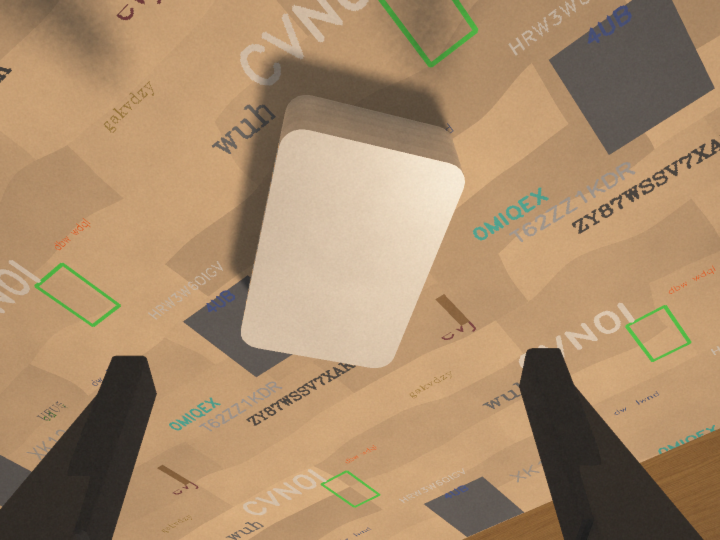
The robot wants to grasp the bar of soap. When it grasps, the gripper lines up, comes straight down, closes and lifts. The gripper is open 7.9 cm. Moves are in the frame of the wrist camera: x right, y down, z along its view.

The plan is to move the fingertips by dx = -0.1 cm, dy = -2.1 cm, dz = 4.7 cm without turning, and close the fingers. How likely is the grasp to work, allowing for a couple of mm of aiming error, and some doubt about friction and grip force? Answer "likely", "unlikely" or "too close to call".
unlikely

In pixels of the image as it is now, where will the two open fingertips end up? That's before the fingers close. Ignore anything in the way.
[200, 273] and [476, 269]

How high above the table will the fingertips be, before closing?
3.1 cm

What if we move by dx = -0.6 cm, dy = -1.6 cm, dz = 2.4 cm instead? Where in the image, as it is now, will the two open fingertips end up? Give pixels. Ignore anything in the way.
[159, 296] and [473, 291]

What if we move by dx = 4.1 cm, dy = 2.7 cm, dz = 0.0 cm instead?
[343, 500] and [711, 492]
